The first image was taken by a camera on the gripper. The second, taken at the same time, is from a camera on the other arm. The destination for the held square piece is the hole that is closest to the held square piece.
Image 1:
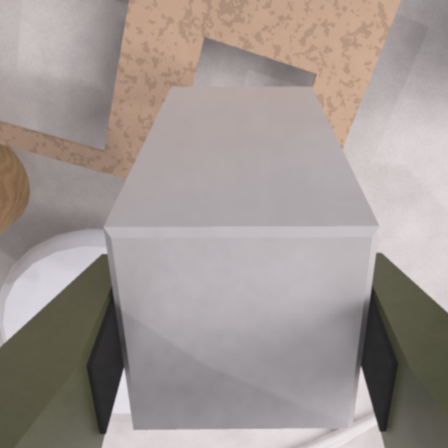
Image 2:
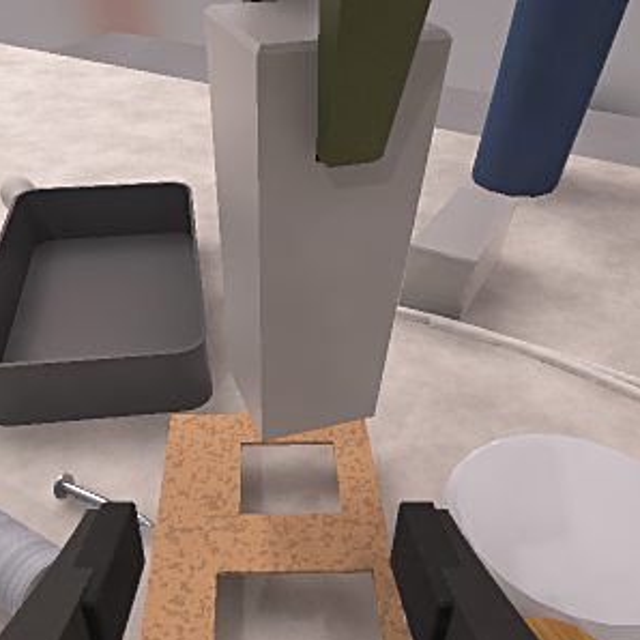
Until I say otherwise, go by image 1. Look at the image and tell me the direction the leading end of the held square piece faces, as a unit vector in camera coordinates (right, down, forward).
[-0.01, -0.55, 0.84]
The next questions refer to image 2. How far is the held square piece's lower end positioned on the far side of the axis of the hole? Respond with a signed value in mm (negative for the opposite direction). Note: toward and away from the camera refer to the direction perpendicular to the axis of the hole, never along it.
0
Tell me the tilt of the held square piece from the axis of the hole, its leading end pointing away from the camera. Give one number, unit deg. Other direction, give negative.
0.1
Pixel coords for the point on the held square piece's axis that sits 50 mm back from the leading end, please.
(306, 258)
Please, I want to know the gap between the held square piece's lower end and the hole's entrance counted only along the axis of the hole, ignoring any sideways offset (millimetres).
45 mm
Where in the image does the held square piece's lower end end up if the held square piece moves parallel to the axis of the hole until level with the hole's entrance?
(293, 476)
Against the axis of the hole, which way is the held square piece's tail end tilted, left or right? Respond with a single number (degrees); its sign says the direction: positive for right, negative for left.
-0.2
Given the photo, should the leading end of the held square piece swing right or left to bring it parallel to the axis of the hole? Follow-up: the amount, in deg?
left, 0.2 deg
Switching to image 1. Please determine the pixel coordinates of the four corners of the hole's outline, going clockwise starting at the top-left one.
(204, 36), (317, 73), (280, 181), (177, 151)
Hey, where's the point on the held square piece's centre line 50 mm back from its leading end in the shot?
(242, 219)
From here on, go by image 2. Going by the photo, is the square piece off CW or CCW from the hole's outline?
It's off 16.8° CCW.
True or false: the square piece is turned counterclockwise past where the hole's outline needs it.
True
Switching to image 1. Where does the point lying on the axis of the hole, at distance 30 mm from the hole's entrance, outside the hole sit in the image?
(245, 136)
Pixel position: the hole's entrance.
(244, 114)
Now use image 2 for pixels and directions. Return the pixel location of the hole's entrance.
(289, 475)
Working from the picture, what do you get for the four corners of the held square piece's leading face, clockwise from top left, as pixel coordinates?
(233, 373), (327, 354), (369, 417), (264, 441)
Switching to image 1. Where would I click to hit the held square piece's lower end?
(241, 155)
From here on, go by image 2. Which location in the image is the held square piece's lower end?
(298, 394)
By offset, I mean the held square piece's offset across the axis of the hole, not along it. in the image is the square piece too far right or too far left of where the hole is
too far right
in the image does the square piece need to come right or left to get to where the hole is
left
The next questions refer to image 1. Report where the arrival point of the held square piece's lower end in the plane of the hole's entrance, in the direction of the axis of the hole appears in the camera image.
(241, 118)
